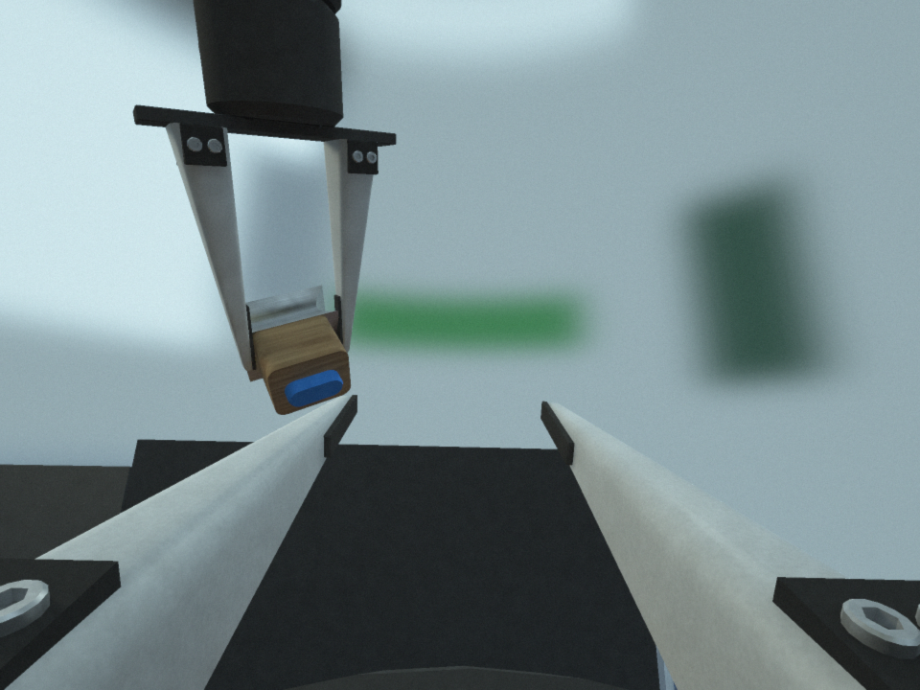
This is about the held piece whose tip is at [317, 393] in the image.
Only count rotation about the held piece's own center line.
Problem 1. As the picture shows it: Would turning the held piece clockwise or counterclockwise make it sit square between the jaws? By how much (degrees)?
Clockwise, 10.2°
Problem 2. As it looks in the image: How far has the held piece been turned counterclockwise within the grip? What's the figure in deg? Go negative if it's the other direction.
+10.2
